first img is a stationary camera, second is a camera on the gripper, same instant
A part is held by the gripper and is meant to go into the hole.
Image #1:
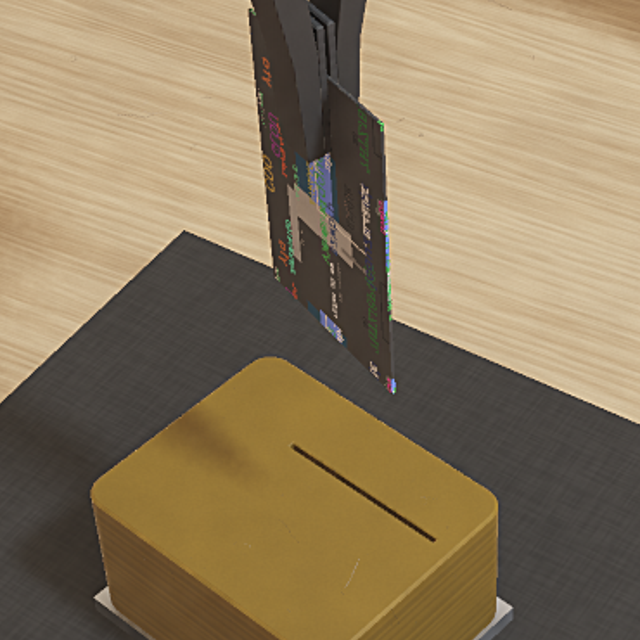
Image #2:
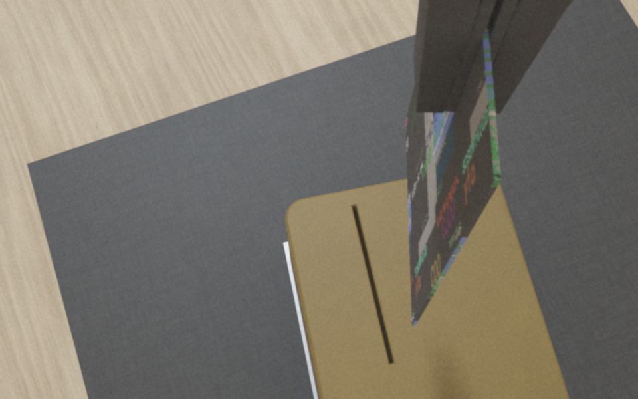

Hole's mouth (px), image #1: (361, 491)
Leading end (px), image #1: (332, 333)
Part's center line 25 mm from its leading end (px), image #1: (327, 261)
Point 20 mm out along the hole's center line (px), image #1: (359, 442)
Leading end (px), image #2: (410, 218)
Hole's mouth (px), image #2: (372, 281)
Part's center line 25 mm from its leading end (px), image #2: (424, 178)
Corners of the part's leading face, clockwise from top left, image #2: (405, 126), (408, 126), (415, 319), (411, 319)
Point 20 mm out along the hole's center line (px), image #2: (376, 263)
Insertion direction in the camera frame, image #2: [0.00, 0.37, 0.93]
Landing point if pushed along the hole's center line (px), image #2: (388, 285)
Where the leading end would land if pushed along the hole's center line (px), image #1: (342, 496)
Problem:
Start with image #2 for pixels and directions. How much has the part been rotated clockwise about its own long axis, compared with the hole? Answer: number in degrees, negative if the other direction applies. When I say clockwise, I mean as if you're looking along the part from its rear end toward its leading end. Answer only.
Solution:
13
